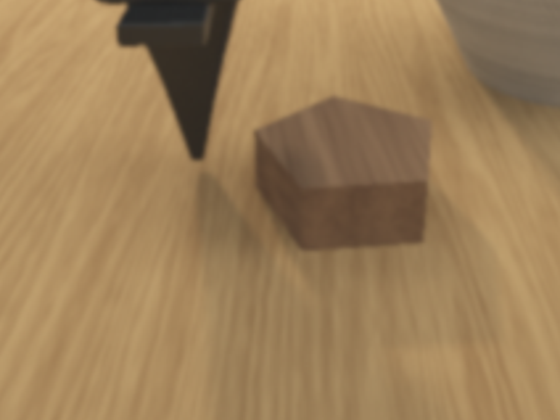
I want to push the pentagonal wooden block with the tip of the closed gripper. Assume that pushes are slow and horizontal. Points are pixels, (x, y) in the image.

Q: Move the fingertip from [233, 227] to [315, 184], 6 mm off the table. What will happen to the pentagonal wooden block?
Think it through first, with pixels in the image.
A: In the image, it goes mostly right.
The center of mass is at [348, 169]. Projected to the push's height, it's at [348, 182].
The push's line passes above the center of mass.
Pushing right, above the center of mass, turns it clockwise.
Answer: It slides, and turns clockwise by about 20° (seen from above).
